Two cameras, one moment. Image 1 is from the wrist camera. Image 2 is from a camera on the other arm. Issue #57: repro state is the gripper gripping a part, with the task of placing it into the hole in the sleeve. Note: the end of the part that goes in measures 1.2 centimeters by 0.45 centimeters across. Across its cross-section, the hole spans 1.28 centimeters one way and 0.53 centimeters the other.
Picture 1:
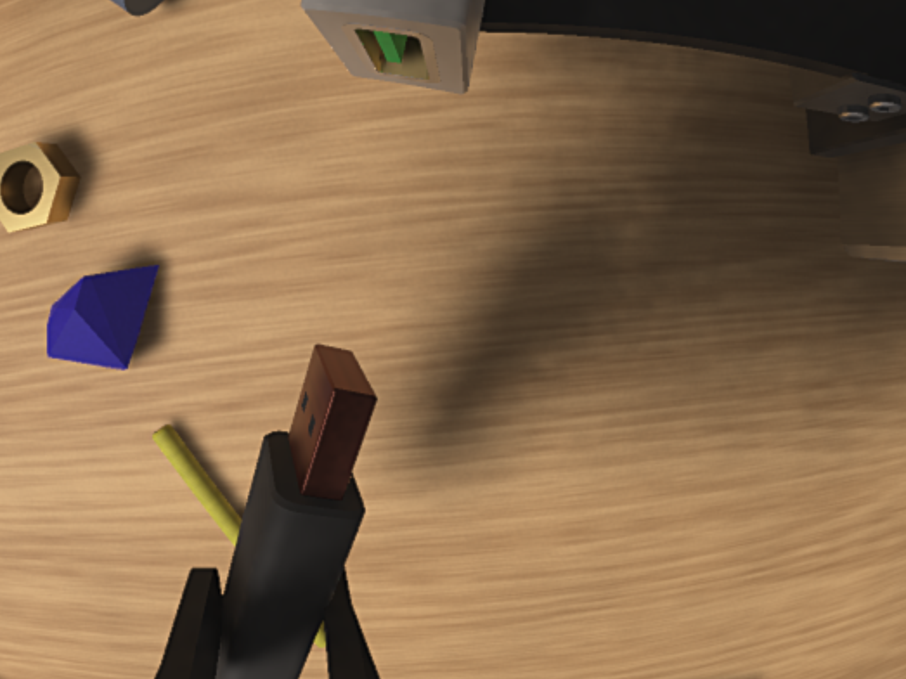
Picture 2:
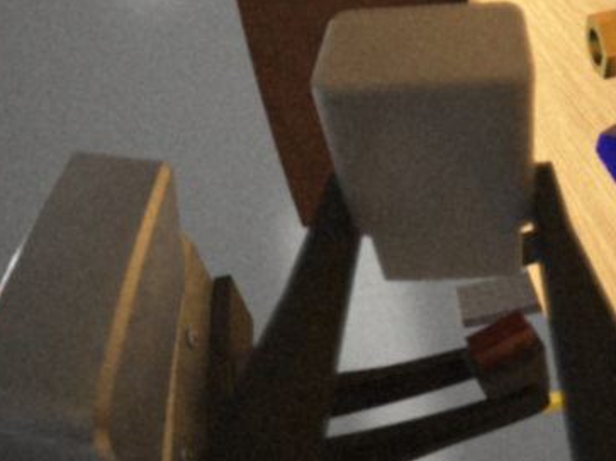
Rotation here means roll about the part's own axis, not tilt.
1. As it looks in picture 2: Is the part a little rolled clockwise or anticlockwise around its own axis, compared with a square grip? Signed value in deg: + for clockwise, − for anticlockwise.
-6
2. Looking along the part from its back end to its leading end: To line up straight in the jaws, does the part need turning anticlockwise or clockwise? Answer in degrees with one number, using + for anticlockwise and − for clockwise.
+6
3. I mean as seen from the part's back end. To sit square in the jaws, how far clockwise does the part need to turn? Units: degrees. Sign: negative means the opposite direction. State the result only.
-6
